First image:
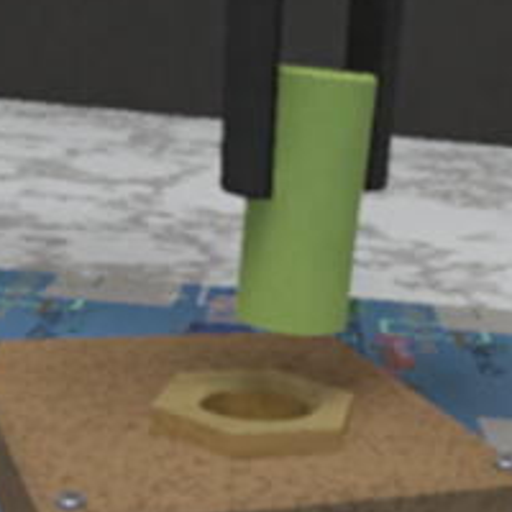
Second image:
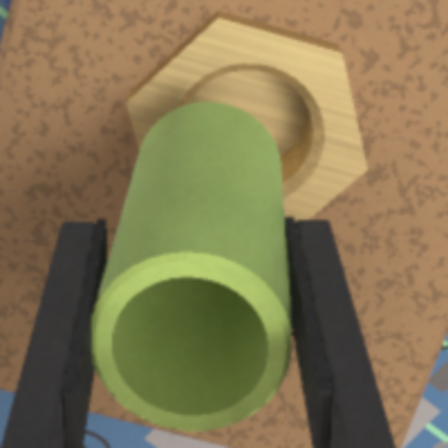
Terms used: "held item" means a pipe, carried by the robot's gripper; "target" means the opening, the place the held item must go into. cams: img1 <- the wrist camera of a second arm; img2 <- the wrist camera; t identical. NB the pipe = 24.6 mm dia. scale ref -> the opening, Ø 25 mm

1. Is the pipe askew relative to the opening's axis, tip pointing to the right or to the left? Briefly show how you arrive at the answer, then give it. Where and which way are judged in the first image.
Tip at [290, 320]
50 mm back along its center line: [316, 84]
If it were straight, that would be at [308, 84]
The difference has a component of 7.9 px to the right
At about 4.87 px/mm, that's 7.9 / 4.87 = 1.6 mm
Its rear end leans asin(1.6 / 50) = 2° that way, so its tip points to the left
Final answer: Left
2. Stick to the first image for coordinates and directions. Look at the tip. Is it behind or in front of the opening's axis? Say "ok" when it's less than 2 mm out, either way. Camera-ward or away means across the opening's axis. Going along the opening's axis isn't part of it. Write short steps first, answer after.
The first image: tip at [290, 320], opening at [255, 399]
The second image: tip at [209, 169], opening at [247, 136]
Let g be the gap along the axis, d the offset away from the first image's camera, and s the offset to the right in the first image
s ≈ 6.3 mm
In the first image it looks 17.8 mm out along the axis: 0.95 g + 0.32 d = 17.8
In the second image it looks -7.1 mm across the axis (right is positive): -0.69 d - 0.72 s = -7.1
Solving: g = 17.5 mm, d = 3.7 mm
Final answer: Behind
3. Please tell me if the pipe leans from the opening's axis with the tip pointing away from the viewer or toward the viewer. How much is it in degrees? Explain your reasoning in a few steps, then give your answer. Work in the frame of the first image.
If it were straight, the pipe would be seen about 75° from end-on
It's seen about 77° from end-on
Its rear end leans 77 - 75 = 2° away from the viewer, so its tip points toward the viewer
Final answer: 2 deg toward
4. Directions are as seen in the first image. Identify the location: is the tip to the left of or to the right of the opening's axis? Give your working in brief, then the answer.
Tip at [290, 320], opening at [255, 399]
Gap along the axis ≈ 17.6 mm
Pushed straight in, it lands at [284, 395]
Its miss has a component of 28.2 px to the right
Scale that way ≈ 4.48 px/mm
Offset = 28.2 / 4.48 = 6.3 mm
Final answer: Right
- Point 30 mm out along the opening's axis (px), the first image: [264, 265]
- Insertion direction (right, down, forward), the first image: [-0.09, 0.93, 0.35]
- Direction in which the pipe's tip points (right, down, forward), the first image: [-0.12, 0.94, 0.32]
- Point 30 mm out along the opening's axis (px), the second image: [254, 206]
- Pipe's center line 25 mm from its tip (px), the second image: [201, 238]
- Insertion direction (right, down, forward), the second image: [0.01, -0.26, 0.96]
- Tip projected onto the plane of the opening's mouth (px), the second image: [209, 131]
